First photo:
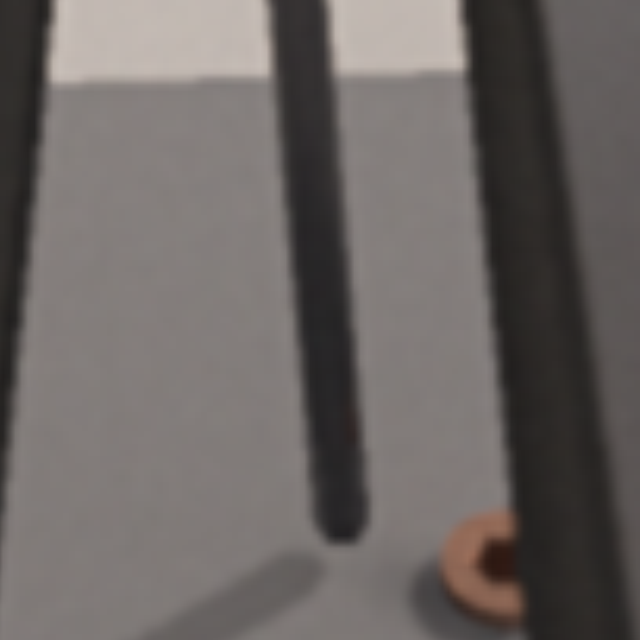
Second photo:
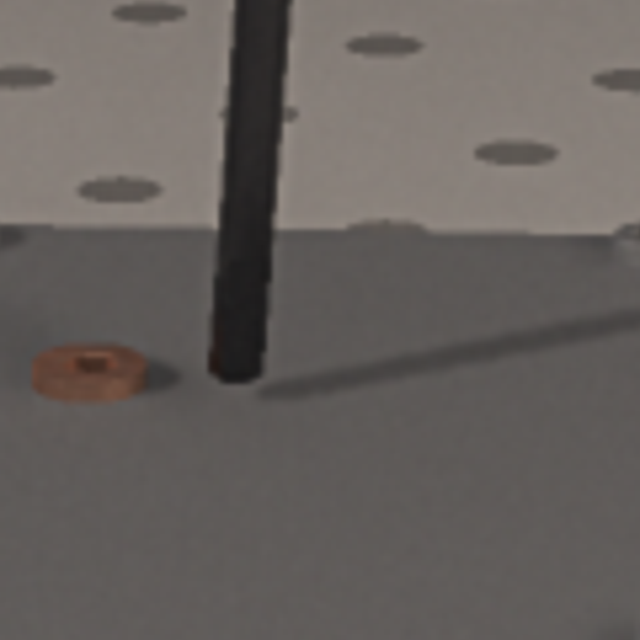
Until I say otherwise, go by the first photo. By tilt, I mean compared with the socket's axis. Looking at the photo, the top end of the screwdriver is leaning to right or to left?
left
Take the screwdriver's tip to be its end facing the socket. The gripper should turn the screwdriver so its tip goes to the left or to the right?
So the tip goes to the left.
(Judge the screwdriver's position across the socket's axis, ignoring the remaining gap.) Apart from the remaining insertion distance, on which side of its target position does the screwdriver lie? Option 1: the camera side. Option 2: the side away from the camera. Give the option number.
2
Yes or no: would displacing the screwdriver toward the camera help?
Yes
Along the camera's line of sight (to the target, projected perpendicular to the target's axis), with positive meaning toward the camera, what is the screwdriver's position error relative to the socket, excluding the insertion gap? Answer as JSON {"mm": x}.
{"mm": -2.4}
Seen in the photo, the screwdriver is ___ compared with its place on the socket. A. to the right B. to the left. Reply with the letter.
B
